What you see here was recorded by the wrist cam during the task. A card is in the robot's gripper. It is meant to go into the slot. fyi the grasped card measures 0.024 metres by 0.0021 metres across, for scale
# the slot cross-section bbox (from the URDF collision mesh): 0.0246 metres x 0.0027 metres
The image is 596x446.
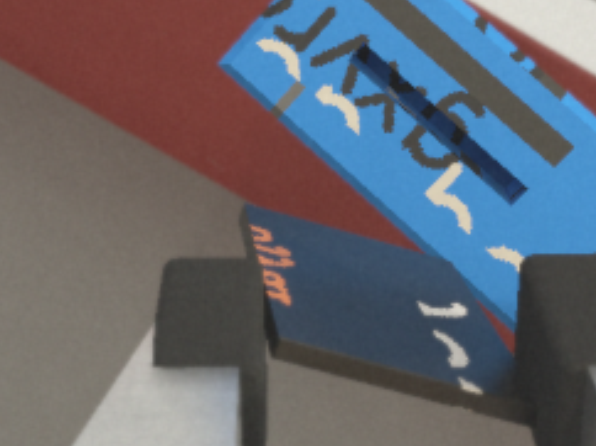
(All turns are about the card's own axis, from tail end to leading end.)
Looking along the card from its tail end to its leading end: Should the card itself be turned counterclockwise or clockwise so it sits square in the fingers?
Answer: counterclockwise

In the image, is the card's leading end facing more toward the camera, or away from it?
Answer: away

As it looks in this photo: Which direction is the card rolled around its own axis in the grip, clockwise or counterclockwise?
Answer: clockwise
